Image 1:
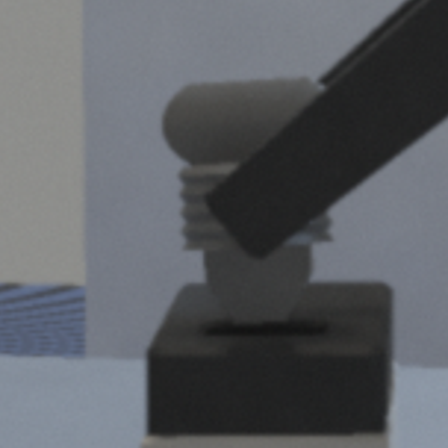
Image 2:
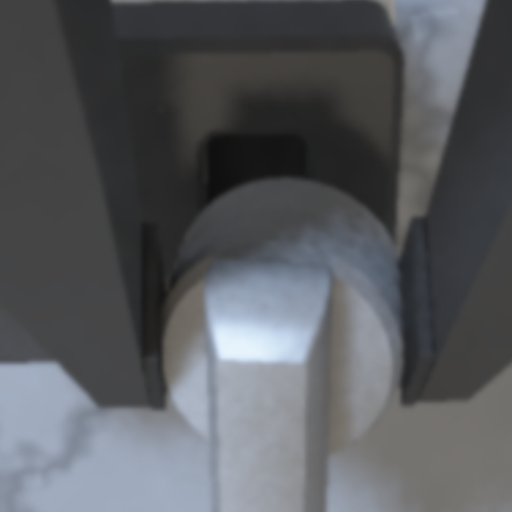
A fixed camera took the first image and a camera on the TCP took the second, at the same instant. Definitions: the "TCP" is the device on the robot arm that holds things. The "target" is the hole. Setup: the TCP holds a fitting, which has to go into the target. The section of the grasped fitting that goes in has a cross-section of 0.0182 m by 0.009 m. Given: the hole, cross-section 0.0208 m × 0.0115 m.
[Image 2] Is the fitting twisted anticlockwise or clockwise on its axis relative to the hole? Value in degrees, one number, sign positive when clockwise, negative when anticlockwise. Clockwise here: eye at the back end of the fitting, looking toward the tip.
0
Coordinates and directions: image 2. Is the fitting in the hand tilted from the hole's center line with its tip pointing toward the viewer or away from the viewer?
Toward
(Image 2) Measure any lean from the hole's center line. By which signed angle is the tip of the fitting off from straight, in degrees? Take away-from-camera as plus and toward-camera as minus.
-3°
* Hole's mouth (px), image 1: (265, 327)
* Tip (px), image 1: (262, 321)
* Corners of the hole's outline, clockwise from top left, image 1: (208, 321), (326, 320), (323, 334), (202, 334)
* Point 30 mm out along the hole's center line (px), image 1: (264, 157)
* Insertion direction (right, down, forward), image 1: [-0.01, 1.00, 0.08]
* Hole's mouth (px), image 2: (256, 222)
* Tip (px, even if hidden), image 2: (298, 230)
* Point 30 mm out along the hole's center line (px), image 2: (265, 354)
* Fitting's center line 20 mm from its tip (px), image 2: (283, 324)
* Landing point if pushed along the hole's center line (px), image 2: (297, 222)
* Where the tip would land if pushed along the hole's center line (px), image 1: (262, 333)
